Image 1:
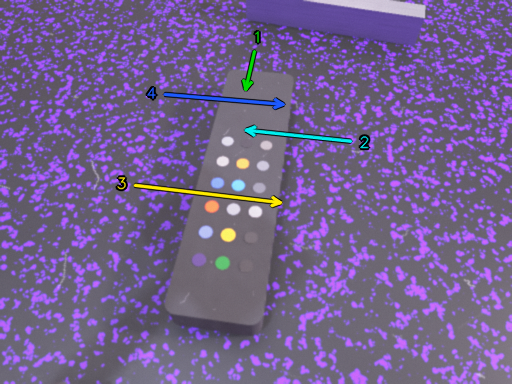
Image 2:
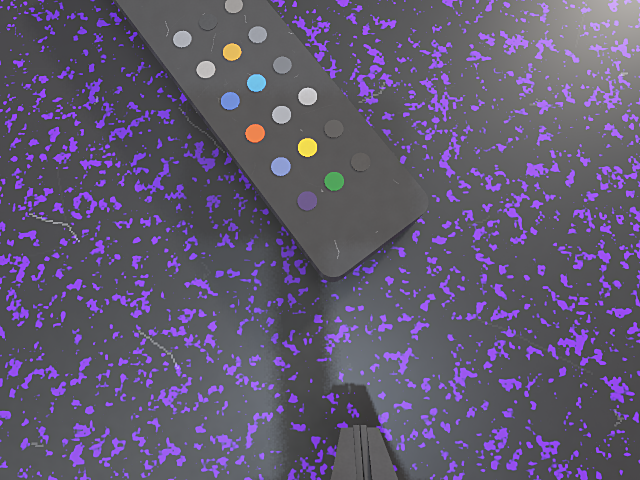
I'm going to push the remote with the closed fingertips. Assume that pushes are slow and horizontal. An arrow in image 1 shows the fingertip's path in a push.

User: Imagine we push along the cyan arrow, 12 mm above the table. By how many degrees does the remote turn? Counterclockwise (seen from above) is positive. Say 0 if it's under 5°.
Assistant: 25

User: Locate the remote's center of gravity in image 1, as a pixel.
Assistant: (242, 178)
